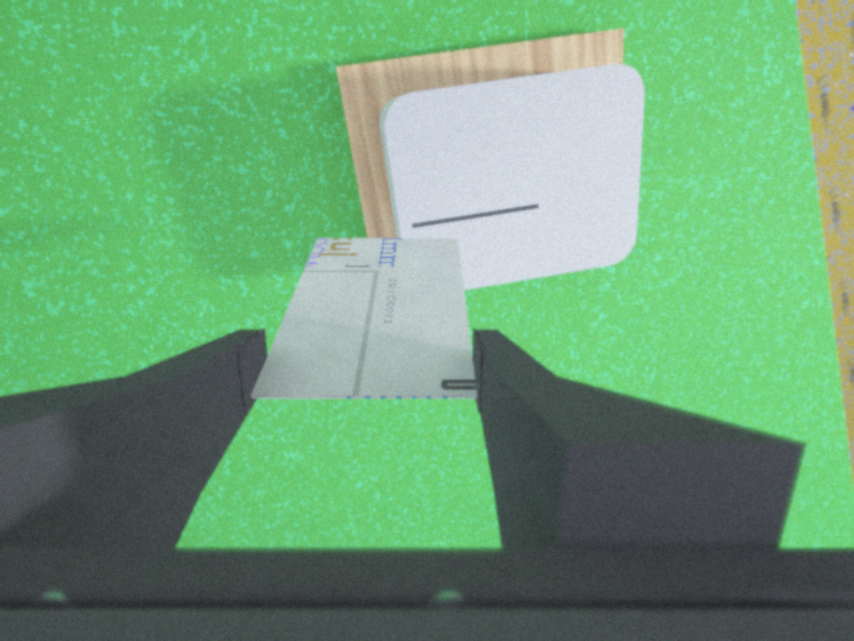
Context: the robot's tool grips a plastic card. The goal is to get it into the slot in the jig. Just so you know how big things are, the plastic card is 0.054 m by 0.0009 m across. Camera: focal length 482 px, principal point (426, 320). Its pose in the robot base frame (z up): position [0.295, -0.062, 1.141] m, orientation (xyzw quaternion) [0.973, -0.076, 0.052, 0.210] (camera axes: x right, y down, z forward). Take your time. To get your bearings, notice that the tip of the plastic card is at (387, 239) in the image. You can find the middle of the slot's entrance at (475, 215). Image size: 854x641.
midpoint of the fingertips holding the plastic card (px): (370, 355)
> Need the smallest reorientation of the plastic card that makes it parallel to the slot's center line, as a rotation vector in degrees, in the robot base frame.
[-10, 9, 0]
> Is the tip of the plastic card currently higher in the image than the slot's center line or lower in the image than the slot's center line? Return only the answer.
lower
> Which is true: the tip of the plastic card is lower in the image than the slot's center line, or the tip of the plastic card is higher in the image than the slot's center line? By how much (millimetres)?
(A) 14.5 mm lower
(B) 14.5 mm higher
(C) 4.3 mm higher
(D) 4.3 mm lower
D
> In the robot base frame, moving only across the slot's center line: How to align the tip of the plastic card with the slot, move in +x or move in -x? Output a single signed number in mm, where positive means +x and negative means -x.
38.8
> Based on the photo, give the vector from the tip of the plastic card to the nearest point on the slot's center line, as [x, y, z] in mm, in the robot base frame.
[38.8, -0.6, 0.0]
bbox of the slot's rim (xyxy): [411, 203, 538, 228]
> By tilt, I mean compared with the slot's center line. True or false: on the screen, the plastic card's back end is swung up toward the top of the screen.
False
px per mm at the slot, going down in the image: 2.4
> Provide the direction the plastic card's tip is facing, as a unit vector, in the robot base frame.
[0.15, 0.18, -0.97]
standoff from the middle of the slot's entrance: 17.8 mm
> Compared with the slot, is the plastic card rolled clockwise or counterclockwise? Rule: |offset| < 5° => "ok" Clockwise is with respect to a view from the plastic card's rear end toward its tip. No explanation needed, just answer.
clockwise
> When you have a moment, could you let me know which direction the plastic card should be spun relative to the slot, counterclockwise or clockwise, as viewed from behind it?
Counterclockwise
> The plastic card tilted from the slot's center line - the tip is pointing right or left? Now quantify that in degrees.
right, 7°
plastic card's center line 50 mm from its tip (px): (376, 312)
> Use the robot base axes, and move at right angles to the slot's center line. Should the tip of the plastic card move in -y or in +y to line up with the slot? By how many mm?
-y, 0.6 mm
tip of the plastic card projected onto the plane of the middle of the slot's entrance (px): (385, 228)
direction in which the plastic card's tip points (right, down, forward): [0.00, -0.58, 0.82]
